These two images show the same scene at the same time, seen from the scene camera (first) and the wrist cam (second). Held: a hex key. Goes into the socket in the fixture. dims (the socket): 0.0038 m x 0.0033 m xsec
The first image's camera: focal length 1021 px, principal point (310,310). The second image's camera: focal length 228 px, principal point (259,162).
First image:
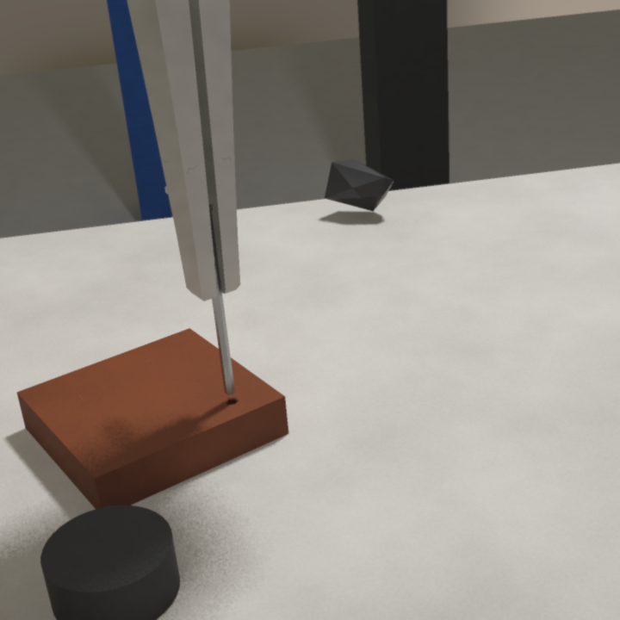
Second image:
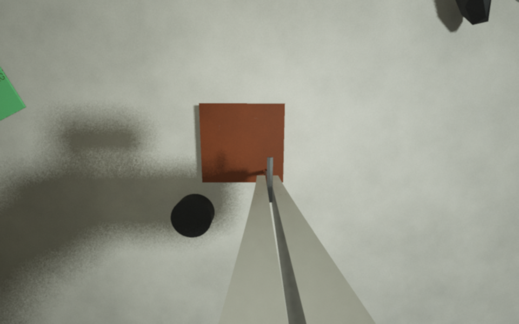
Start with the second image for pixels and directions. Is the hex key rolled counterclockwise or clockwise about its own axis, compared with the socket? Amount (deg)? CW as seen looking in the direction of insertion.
Unclear from this view: probably between 13 degrees clockwise and 21 degrees counterclockwise. I'd look again from closer, or from another side.
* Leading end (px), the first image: (229,392)
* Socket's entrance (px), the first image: (231,401)
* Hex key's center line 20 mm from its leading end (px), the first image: (222,334)
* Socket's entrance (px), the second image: (265,171)
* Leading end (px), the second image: (265,172)
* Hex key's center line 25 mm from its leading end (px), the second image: (266,180)
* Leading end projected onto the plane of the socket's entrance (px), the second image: (265,171)
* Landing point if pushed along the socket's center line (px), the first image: (231,401)
